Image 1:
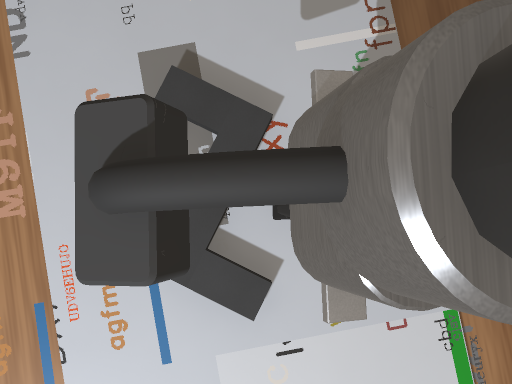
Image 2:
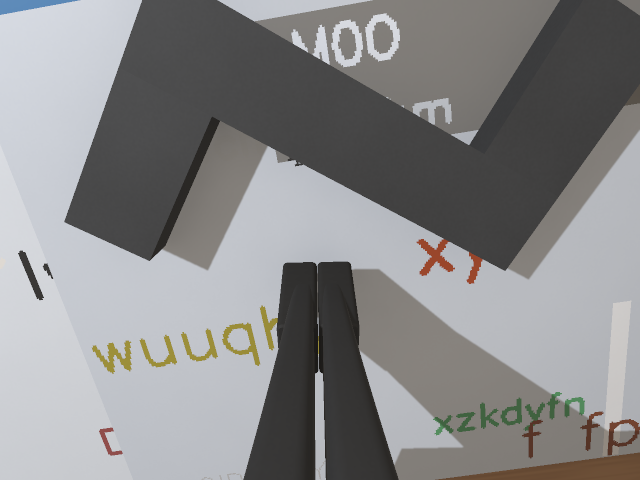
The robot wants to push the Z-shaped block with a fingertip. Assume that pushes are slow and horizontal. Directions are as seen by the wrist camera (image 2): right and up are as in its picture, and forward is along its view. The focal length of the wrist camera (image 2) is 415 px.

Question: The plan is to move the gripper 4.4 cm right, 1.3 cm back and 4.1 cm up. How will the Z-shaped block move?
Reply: It slides, and turns counterclockwise by about 25° (seen from above).

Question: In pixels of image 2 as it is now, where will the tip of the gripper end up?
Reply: (485, 136)
